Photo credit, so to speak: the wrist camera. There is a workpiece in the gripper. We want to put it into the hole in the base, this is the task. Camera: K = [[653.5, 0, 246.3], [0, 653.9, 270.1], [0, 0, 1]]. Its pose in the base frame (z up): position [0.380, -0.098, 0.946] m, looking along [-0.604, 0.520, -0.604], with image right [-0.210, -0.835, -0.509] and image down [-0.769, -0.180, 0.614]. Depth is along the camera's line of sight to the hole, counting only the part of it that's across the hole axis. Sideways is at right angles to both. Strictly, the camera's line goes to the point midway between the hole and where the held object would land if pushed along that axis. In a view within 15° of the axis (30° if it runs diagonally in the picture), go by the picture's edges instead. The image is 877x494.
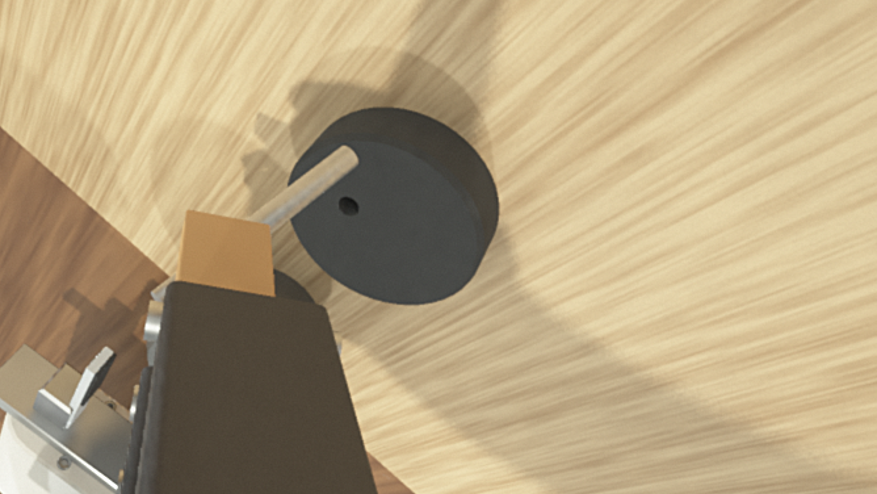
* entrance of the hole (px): [348, 206]
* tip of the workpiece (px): [348, 156]
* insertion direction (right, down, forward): [0.51, -0.61, 0.60]
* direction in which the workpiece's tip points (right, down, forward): [0.74, -0.59, 0.31]
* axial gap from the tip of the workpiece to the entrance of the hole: 9.7 mm
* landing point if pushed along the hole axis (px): [367, 133]

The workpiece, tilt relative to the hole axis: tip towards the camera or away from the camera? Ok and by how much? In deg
towards, 18°

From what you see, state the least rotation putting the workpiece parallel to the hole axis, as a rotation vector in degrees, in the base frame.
[21, 7, 0]

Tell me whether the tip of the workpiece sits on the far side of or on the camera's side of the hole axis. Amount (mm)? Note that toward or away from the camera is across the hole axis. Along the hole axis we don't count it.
camera's side, 19.8 mm

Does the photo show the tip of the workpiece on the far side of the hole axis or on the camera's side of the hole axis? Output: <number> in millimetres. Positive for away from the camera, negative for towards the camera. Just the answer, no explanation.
-19.8

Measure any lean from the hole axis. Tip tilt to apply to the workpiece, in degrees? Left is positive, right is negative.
+12°

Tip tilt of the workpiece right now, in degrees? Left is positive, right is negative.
-12°

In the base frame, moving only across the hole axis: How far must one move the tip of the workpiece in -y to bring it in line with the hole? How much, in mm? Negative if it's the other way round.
-7.0

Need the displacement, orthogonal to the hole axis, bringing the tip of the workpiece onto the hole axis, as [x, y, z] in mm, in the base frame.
[-19.7, 7.0, 0.0]

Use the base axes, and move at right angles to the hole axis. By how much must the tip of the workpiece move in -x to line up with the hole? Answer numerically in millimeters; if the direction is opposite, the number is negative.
19.7
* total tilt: 22°
